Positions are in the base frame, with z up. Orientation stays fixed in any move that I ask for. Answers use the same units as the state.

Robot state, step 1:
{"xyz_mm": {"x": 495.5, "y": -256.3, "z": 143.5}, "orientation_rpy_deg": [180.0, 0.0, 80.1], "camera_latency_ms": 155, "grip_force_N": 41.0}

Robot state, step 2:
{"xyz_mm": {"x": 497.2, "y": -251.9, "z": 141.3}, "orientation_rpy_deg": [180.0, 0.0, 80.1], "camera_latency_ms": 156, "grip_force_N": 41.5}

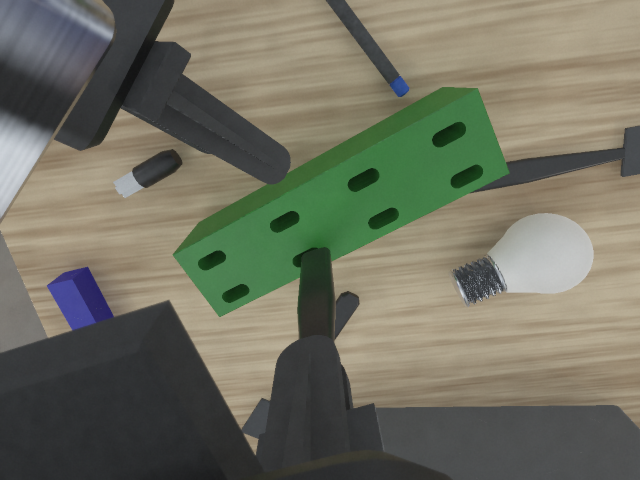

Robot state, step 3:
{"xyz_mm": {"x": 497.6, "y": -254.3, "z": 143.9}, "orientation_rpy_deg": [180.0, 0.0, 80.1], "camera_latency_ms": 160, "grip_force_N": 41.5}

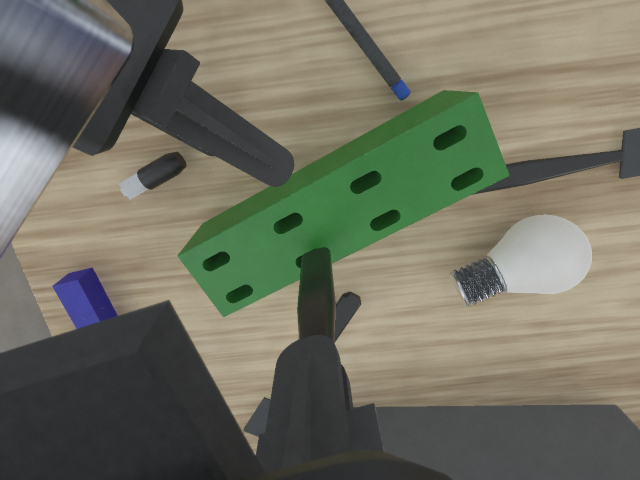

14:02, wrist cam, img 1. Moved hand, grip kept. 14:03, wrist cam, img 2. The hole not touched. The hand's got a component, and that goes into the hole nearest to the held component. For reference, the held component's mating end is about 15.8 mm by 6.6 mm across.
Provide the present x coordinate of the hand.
497.6

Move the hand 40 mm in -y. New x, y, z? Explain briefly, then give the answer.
Now at {"x": 497.6, "y": -254.3, "z": 143.9}
Move by {"x": 0.0, "y": -40.0, "z": 0.0}
x: 497.6 + 0.0 = 497.6
y: -254.3 - 40.0 = -294.3
z: 143.9 + 0.0 = 143.9
Answer: {"x": 497.6, "y": -294.3, "z": 143.9}
